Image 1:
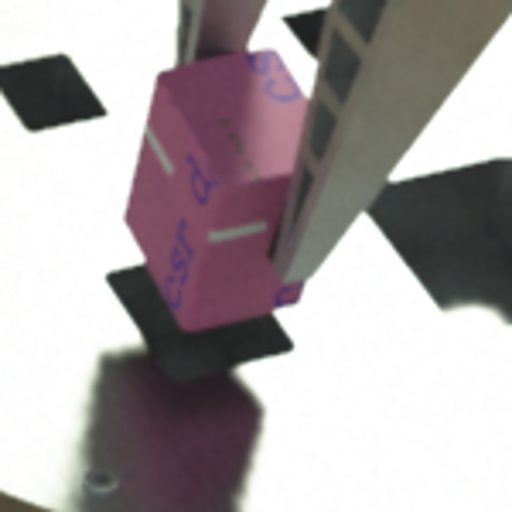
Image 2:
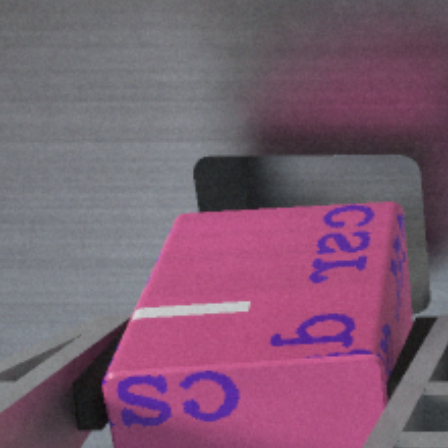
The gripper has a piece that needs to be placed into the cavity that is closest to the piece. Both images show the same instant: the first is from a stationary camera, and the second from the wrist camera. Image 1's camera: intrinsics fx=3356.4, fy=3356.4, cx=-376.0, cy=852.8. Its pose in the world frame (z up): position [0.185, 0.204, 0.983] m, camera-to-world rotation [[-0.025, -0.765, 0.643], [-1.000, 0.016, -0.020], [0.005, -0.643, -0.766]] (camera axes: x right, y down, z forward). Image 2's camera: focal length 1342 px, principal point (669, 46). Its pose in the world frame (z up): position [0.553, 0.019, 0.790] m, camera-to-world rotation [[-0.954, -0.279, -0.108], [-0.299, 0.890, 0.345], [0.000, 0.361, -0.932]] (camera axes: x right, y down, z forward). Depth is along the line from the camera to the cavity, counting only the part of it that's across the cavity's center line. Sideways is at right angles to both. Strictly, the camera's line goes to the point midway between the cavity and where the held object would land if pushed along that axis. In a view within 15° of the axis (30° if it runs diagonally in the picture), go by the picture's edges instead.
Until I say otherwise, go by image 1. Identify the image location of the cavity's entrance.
(198, 311)

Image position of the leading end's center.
(210, 261)

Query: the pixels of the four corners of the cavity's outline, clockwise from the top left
(97, 272), (225, 242), (302, 351), (171, 383)

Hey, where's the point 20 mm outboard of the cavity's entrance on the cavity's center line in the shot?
(217, 206)

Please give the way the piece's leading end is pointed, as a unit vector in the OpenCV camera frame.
[-0.04, 0.55, 0.84]

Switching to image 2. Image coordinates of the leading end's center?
(298, 283)

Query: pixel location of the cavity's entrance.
(314, 237)

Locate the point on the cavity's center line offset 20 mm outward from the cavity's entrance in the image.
(266, 331)

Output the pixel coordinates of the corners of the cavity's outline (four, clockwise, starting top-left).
(190, 156), (419, 154), (432, 314), (214, 315)

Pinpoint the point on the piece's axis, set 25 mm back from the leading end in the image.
(262, 423)

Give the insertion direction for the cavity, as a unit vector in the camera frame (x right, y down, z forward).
[0.00, -0.36, 0.93]

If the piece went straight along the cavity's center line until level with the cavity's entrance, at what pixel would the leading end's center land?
(320, 237)

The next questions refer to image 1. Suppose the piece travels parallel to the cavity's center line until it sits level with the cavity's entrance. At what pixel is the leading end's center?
(201, 314)

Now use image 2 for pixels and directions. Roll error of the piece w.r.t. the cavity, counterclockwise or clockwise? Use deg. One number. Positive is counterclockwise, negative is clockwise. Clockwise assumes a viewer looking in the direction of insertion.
0

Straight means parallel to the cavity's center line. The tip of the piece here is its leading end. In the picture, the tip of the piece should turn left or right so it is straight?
right

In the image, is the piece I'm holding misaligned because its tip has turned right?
No
